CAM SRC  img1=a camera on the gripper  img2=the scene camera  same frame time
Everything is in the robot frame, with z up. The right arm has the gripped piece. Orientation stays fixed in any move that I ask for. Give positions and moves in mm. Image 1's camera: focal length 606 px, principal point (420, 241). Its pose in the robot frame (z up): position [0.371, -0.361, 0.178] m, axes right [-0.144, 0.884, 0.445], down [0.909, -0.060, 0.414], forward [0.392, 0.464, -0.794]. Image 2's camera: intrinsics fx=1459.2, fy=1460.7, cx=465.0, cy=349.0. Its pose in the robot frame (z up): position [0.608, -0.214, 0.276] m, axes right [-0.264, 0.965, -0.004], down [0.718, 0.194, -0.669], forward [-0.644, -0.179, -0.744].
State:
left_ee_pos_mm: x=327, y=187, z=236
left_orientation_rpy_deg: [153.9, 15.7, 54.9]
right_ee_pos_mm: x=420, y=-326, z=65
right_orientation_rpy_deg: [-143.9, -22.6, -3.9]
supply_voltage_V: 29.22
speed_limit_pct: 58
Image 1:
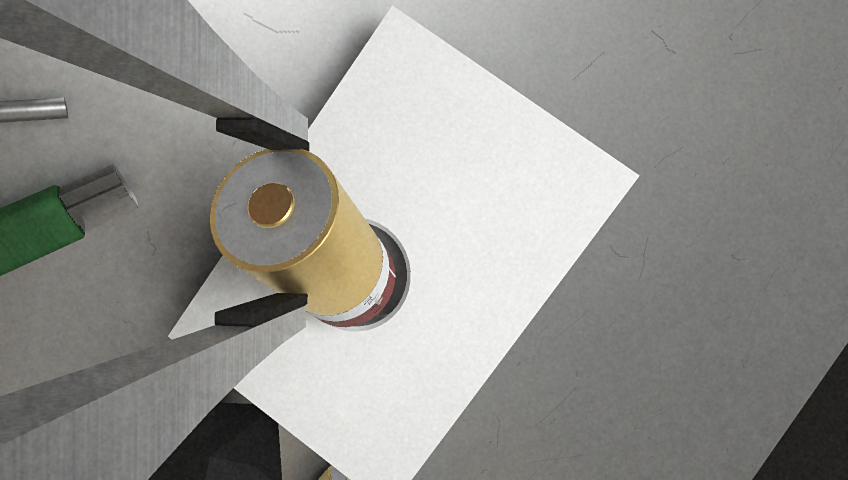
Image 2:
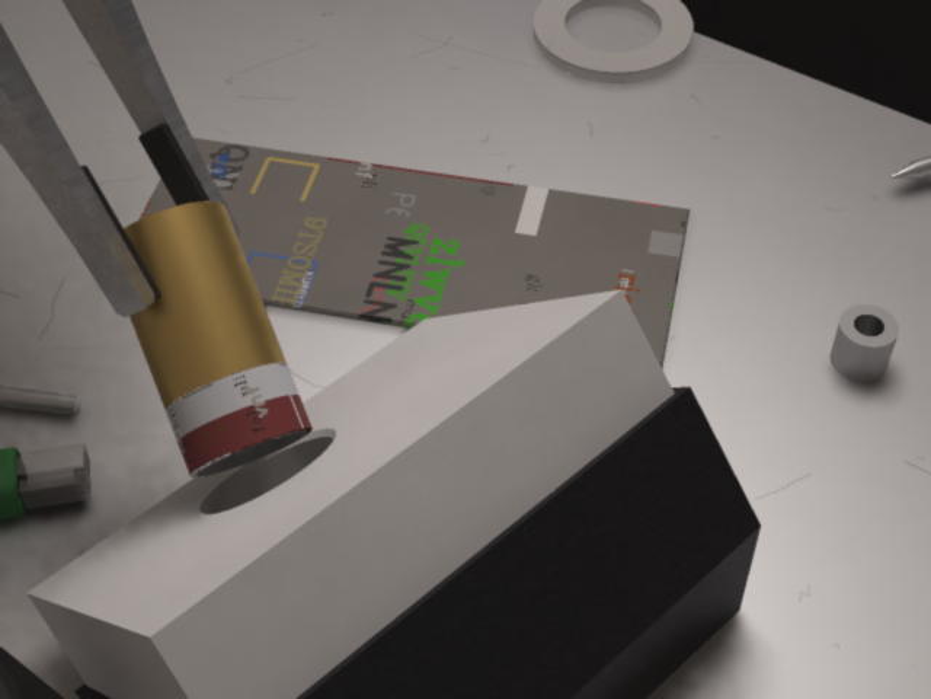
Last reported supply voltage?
29.22 V
